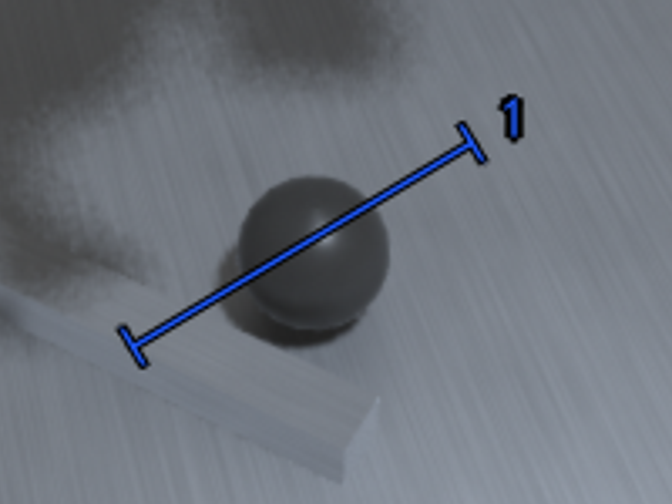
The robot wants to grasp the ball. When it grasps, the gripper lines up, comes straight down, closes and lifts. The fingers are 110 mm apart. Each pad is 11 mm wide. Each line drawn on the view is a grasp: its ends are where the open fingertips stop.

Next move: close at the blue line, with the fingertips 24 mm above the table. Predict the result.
It's held firmly, and lifts cleanly.
